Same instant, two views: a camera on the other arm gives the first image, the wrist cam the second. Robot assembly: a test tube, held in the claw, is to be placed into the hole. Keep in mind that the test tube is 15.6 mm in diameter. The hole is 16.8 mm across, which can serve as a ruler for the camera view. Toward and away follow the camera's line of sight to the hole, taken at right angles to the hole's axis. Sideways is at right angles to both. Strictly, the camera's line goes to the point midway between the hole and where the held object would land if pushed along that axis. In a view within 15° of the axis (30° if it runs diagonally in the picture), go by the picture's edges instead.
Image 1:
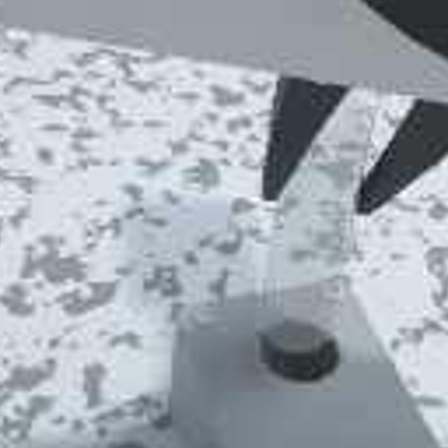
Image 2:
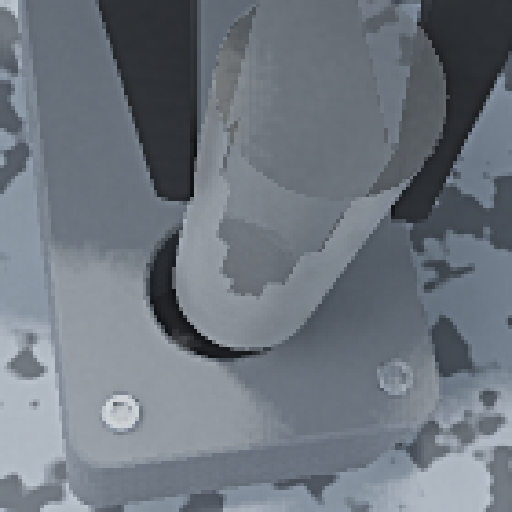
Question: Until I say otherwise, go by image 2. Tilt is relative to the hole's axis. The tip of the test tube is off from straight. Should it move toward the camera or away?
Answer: toward
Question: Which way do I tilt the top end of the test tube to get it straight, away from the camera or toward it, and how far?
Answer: Away from the camera, 5.2 degrees
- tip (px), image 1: [294, 329]
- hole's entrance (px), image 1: [299, 350]
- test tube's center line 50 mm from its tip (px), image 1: [331, 122]
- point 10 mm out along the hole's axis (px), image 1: [306, 315]
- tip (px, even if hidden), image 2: [245, 280]
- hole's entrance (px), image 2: [224, 285]
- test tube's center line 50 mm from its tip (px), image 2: [324, 106]
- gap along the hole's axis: 5.2 mm
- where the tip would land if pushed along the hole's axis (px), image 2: [239, 295]
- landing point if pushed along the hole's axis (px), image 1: [291, 346]
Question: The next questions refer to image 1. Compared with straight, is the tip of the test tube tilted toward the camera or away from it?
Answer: The tip is tilted 5.2° toward the camera.
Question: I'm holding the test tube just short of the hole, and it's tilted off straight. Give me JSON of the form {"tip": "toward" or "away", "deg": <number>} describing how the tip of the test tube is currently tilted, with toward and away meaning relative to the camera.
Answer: {"tip": "toward", "deg": 5.2}
